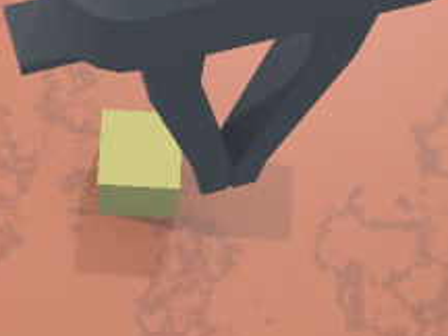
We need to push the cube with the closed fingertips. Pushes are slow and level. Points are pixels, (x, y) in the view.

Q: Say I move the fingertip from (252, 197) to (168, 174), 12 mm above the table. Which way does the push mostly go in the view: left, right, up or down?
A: left

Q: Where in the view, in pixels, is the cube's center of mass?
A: (139, 164)

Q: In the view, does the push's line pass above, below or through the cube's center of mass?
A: Through it

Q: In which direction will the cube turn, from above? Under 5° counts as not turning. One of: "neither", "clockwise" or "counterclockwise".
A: neither
